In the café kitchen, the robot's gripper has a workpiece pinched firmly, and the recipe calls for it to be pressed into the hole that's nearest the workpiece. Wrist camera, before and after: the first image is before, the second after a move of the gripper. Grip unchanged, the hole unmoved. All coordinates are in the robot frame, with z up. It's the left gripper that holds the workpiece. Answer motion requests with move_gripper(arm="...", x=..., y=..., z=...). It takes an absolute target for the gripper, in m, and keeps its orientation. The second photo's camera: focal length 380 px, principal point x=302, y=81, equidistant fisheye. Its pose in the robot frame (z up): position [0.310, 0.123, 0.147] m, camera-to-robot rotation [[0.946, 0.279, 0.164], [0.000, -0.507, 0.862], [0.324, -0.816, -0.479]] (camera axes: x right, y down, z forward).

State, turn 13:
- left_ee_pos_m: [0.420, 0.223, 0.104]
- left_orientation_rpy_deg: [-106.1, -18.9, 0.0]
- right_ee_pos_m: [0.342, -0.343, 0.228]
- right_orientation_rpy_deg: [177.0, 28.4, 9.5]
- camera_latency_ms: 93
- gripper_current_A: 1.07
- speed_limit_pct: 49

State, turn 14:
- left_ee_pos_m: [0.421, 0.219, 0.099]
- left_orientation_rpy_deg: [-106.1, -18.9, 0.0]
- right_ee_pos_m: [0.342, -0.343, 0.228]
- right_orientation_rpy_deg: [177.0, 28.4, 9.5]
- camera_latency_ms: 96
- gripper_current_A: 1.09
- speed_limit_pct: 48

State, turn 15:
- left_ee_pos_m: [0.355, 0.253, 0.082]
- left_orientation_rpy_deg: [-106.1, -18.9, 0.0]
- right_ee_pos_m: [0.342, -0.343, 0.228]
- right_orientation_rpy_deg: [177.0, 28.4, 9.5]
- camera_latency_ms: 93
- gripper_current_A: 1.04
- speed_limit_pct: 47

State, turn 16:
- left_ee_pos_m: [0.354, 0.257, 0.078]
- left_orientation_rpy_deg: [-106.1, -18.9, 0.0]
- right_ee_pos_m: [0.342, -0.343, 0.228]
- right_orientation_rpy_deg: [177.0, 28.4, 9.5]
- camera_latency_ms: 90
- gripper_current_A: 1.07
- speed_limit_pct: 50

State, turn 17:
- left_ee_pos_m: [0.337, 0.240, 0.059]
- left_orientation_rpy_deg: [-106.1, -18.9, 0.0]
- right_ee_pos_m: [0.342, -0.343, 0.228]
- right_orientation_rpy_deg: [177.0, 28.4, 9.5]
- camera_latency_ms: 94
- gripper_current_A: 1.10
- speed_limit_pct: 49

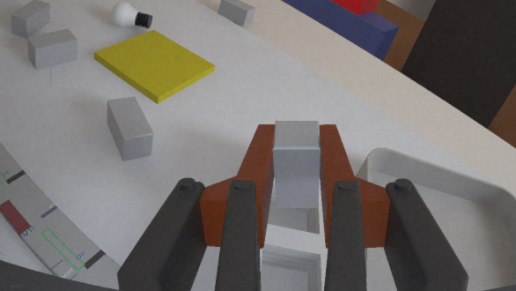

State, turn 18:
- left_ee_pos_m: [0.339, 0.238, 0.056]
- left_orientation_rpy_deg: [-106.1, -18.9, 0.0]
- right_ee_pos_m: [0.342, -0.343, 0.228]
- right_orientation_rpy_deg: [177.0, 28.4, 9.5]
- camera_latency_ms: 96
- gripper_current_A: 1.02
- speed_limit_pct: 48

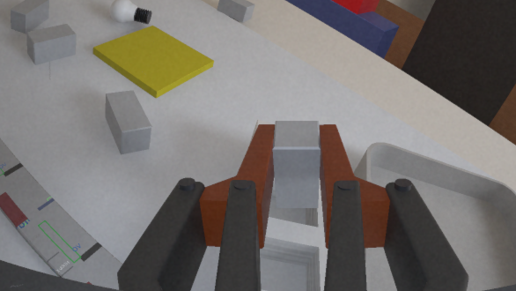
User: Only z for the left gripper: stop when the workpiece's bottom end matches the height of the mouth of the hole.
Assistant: move_gripper(arm="left", x=0.339, y=0.238, z=0.048)
